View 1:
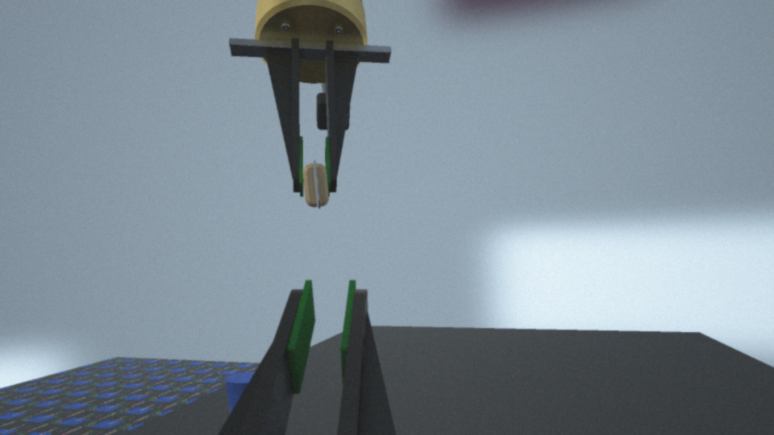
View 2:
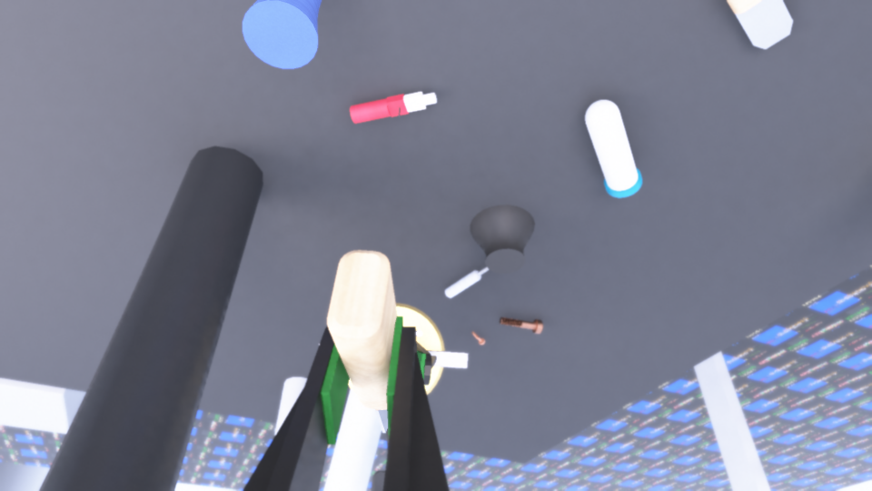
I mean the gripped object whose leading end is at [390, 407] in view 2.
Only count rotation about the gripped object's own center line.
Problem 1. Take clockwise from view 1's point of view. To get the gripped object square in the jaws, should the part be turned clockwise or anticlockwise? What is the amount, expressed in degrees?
clockwise, 5 degrees
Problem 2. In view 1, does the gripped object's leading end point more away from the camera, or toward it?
toward
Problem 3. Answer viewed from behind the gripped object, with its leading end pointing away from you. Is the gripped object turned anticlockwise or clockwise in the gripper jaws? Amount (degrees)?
clockwise, 5 degrees
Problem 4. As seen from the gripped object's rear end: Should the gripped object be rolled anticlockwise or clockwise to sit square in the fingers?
anticlockwise
